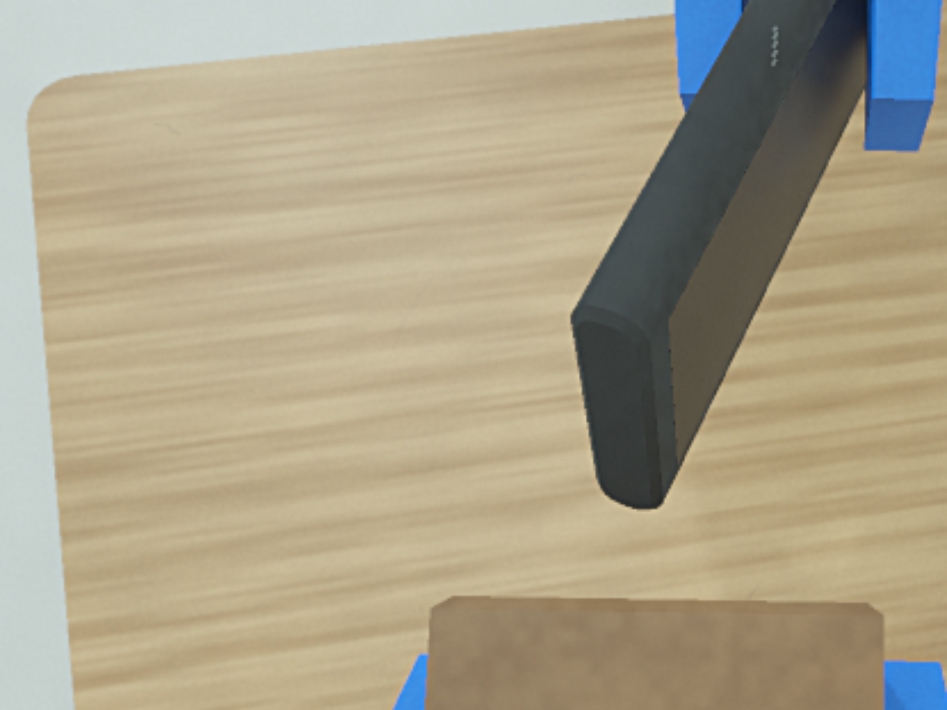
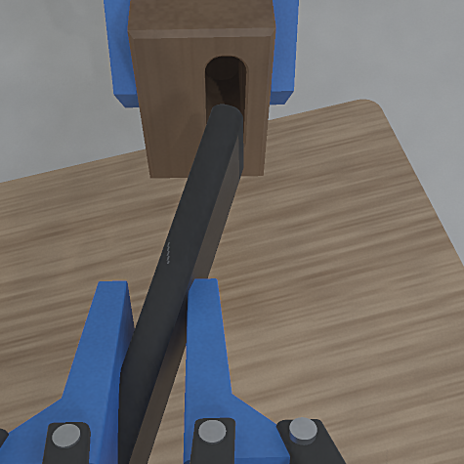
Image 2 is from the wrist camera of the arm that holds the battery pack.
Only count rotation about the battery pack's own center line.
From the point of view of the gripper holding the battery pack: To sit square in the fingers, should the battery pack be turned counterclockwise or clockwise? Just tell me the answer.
Clockwise
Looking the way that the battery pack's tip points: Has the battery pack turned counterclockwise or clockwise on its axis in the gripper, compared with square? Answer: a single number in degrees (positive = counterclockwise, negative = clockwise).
3
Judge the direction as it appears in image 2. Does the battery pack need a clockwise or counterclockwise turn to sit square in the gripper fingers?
Clockwise
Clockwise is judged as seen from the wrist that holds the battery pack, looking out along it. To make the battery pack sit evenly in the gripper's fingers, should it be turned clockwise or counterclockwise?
Clockwise
